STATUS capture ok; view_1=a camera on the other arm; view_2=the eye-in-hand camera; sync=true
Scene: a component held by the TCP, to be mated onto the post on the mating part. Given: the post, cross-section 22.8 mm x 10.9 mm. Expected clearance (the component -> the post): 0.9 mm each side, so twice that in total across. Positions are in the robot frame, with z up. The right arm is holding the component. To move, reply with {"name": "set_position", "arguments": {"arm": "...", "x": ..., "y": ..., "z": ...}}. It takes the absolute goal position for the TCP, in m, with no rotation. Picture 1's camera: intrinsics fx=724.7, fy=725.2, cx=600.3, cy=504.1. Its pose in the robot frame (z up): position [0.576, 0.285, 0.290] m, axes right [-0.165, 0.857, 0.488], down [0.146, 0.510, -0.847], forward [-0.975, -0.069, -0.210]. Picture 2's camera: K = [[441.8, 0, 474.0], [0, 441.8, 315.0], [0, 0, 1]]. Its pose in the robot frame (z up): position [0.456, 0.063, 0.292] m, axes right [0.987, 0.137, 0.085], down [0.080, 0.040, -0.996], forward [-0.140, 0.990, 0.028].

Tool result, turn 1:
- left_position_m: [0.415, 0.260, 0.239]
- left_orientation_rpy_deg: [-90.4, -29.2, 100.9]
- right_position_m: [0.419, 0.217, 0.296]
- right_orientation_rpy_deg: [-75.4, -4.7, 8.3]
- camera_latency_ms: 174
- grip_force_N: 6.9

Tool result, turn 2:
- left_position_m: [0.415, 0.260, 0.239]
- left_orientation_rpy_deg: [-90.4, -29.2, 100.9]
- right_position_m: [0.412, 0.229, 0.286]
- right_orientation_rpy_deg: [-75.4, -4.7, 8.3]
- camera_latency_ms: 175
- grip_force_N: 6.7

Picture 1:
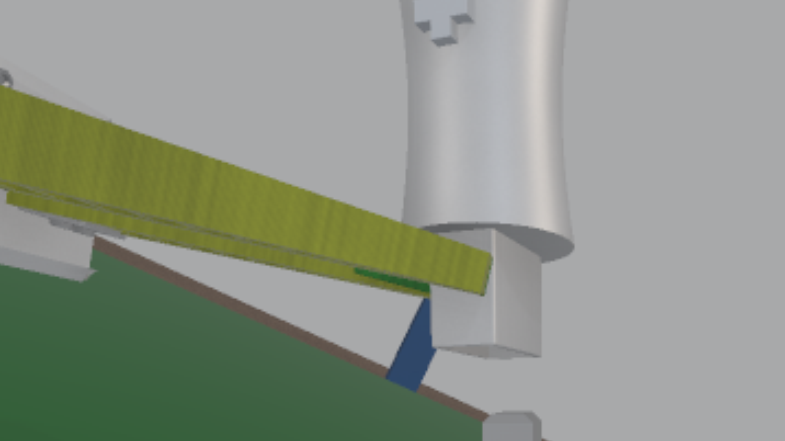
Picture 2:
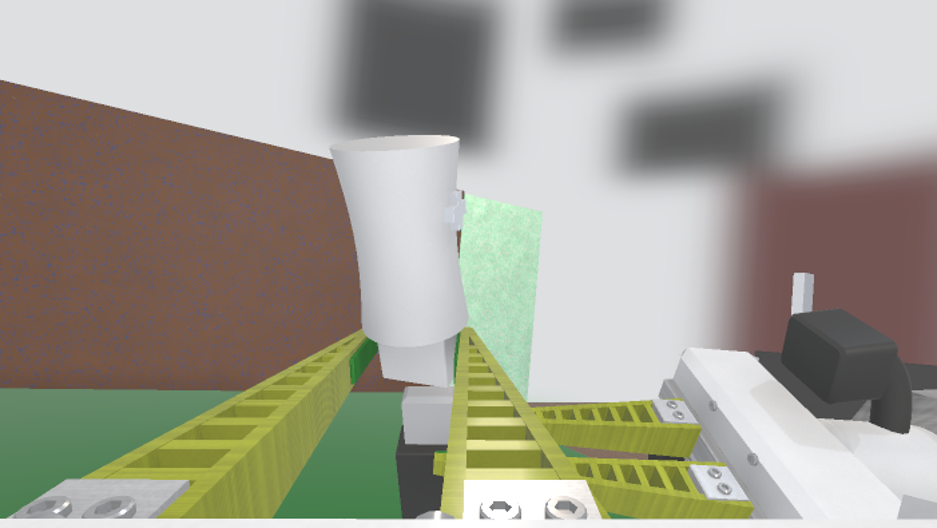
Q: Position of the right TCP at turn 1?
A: [0.419, 0.217, 0.296]
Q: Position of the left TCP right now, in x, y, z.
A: [0.415, 0.260, 0.239]
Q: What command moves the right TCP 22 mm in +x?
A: {"name": "set_position", "arguments": {"arm": "right", "x": 0.434, "y": 0.229, "z": 0.286}}
